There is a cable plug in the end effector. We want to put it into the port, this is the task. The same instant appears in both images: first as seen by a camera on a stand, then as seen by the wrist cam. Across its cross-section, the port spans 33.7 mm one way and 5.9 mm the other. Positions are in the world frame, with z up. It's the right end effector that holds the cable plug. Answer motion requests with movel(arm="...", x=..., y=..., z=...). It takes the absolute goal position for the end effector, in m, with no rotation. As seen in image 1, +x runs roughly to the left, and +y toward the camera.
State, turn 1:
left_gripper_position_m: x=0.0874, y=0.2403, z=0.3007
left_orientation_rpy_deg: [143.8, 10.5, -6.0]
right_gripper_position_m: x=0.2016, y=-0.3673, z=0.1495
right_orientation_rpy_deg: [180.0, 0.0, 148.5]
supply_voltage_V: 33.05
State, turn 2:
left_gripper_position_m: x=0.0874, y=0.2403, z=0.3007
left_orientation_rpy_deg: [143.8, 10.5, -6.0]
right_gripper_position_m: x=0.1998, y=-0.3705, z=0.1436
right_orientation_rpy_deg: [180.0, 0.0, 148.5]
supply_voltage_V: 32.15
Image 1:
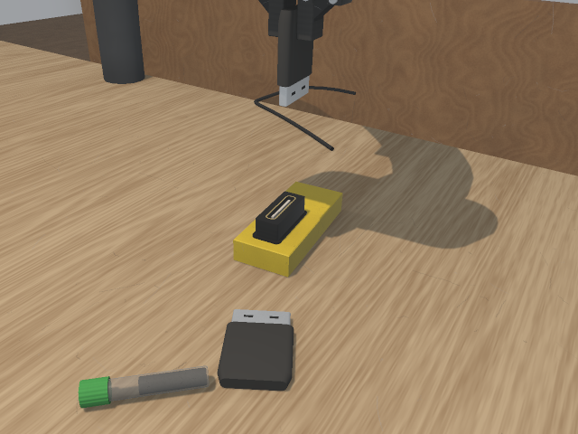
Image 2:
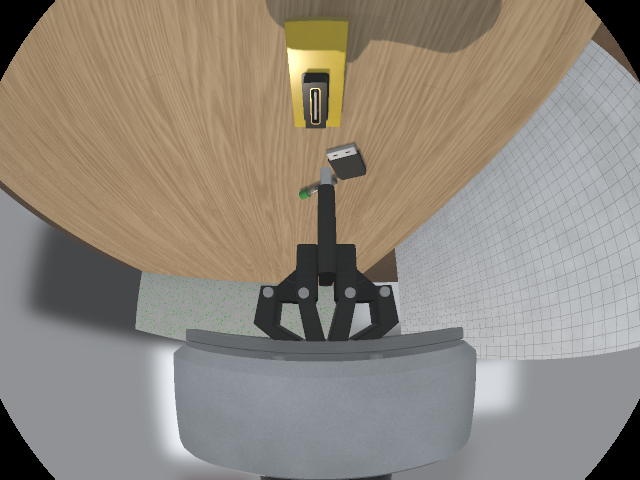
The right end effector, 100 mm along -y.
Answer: movel(arm="right", x=0.1998, y=-0.4705, z=0.1436)
